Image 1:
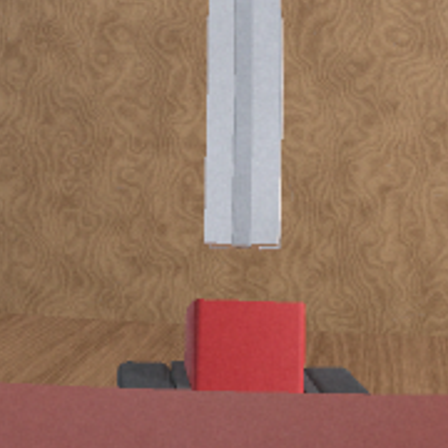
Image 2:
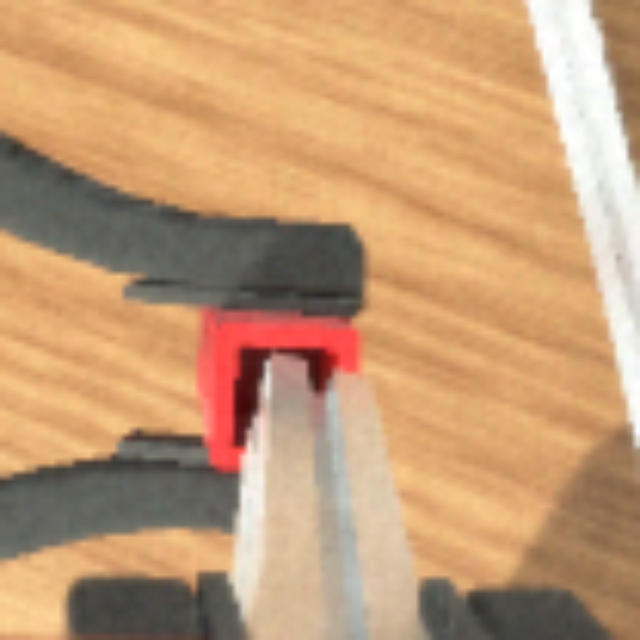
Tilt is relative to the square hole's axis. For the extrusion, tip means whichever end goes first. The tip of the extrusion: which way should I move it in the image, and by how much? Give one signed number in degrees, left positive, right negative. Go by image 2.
4°

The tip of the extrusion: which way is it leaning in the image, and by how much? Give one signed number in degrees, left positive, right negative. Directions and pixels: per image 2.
-4°

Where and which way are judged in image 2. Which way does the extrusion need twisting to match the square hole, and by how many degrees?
Counterclockwise, 12°

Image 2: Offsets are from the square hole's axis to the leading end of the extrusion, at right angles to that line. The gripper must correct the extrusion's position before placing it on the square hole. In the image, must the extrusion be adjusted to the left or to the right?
To the left

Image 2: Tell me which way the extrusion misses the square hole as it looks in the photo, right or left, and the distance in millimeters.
Right, 1.6 millimeters

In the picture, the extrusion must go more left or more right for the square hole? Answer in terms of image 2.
More left
